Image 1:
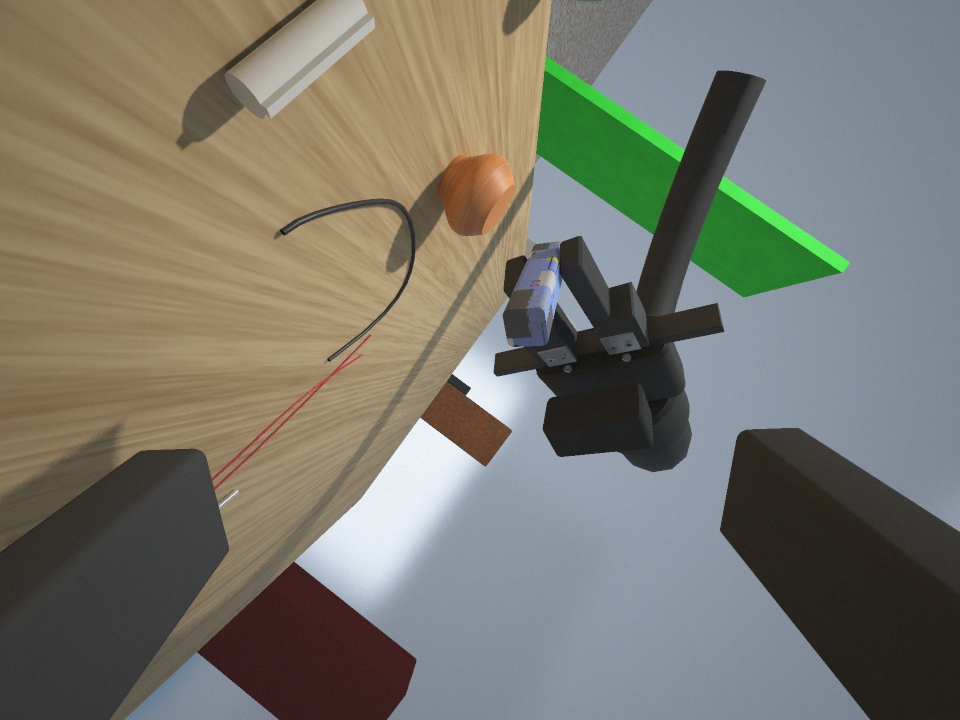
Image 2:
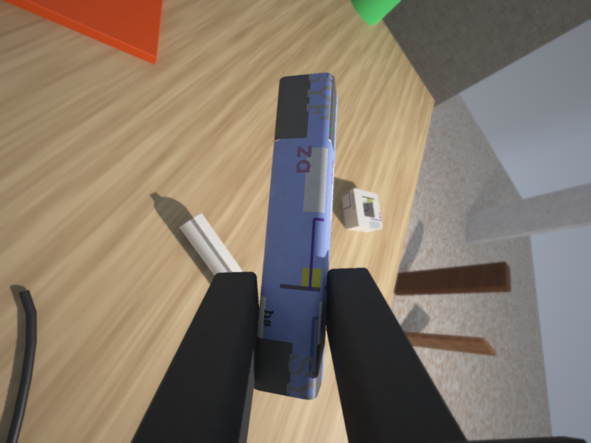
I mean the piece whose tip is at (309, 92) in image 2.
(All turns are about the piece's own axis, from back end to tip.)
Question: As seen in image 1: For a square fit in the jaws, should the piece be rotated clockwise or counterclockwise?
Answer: Counterclockwise

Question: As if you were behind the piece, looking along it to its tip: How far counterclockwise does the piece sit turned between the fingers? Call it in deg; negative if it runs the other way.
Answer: 14

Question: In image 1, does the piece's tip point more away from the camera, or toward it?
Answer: Toward

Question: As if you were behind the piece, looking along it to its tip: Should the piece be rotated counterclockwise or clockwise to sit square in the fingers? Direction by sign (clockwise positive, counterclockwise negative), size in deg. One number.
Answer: 14

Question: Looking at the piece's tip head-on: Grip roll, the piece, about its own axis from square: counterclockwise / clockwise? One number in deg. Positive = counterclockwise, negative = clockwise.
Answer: -14
